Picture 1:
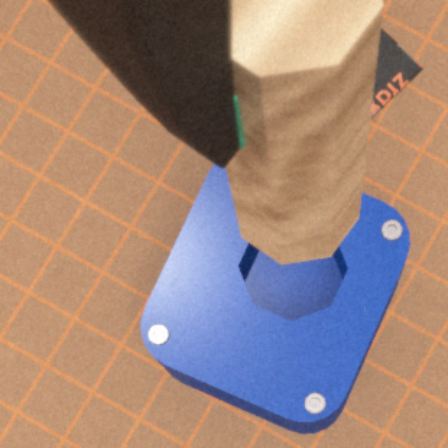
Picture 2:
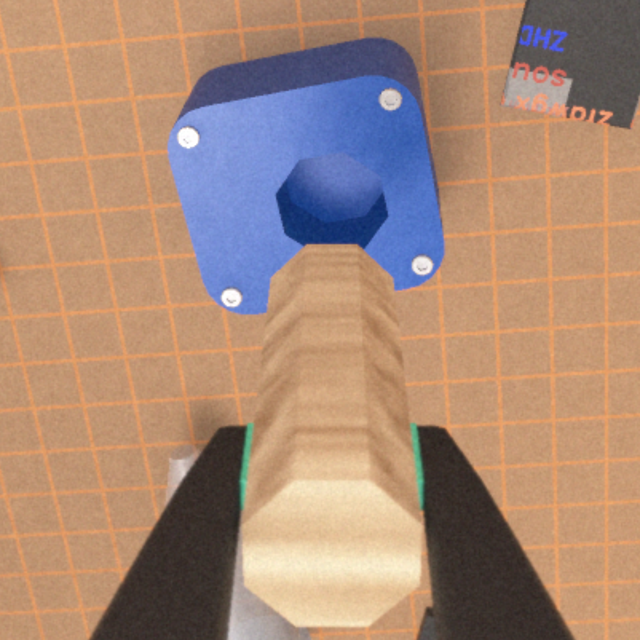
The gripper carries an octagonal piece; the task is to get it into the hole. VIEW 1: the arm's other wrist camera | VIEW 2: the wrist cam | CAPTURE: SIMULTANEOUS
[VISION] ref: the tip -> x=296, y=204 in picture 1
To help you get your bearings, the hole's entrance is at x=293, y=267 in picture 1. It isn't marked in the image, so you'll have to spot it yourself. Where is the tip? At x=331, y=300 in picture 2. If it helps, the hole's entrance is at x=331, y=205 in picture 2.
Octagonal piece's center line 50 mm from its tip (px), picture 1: x=289, y=78
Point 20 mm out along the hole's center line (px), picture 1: x=291, y=243
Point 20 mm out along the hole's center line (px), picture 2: x=327, y=244
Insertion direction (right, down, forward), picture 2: [0.04, -0.43, 0.90]
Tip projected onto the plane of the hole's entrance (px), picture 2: x=340, y=208
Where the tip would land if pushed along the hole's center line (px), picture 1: x=299, y=262
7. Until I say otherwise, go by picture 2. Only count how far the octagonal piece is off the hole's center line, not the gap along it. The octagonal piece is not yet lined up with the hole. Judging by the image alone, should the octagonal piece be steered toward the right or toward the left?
Toward the left
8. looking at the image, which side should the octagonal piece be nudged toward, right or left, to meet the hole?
left
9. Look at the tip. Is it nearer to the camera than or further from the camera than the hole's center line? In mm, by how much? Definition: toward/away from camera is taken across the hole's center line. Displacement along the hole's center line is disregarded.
Further, 0.4 mm
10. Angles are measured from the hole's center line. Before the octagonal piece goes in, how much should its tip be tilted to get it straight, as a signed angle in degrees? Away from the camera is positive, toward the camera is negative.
-2°
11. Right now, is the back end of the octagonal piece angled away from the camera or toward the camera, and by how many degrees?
Toward the camera, 2 degrees
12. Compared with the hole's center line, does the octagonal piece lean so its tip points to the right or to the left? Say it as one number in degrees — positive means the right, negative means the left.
-2
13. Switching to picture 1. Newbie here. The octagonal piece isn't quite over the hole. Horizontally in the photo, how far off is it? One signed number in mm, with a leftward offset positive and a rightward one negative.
-1.5 mm
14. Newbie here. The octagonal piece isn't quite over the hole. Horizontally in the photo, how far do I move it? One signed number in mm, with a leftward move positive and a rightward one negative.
+1.5 mm
